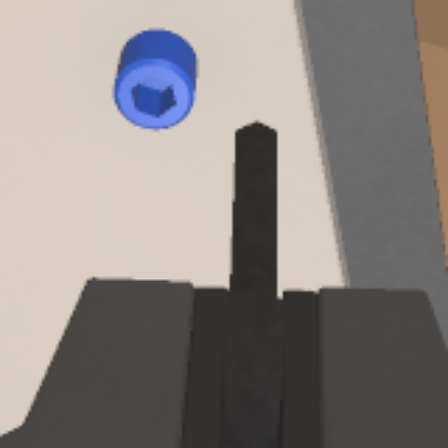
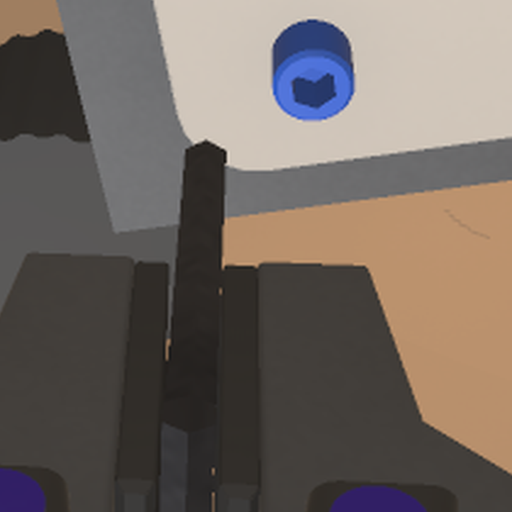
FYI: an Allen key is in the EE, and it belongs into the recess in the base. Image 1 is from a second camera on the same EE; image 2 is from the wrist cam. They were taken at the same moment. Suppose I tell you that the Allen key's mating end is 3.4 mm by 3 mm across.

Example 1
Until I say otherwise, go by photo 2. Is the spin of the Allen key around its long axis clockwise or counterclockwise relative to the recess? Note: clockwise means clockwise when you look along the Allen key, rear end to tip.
Clockwise
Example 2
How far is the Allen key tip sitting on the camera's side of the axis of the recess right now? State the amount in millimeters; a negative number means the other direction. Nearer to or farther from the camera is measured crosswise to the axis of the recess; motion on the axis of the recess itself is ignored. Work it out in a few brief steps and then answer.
Photo 2: tip at (205,158), recess at (313,88)
Photo 1: tip at (256,139), recess at (153,97)
Let g be the gap along the axis, d the offset away from photo 2's camera, and s the offset to the right in photo 2
s ≈ -8.0 mm
In photo 2 it looks 4.4 mm out along the axis: 0.5 g + 0.86 d + 0.06 s = 4.4
In photo 1 it looks 1.8 mm out along the axis: 0.5 g - 0.85 d + 0.18 s = 1.8
Solving: g = 8.1 mm, d = 1.0 mm
Answer: -1.0
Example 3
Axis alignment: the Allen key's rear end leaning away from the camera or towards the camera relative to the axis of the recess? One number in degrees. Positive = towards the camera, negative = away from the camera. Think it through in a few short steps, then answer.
If it were straight, the Allen key would be seen about 33° from end-on
It's seen about 29° from end-on
Its rear end leans 33 - 29 = 4° towards the camera, so its tip points away from the camera
Answer: 4
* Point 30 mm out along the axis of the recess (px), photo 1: (116,340)
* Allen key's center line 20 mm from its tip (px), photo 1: (252,323)
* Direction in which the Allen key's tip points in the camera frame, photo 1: [0.05, -0.63, 0.77]
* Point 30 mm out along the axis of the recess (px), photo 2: (331,339)
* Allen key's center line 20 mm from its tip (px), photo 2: (195,317)
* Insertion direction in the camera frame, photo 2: [0.07, -0.59, 0.81]
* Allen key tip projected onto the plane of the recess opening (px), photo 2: (207,101)
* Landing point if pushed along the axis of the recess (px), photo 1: (258,83)
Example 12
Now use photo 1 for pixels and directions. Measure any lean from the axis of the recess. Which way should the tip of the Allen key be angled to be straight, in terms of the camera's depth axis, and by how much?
Away from the camera, 3°
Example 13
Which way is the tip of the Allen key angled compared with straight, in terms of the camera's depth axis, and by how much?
Toward the camera, 3°
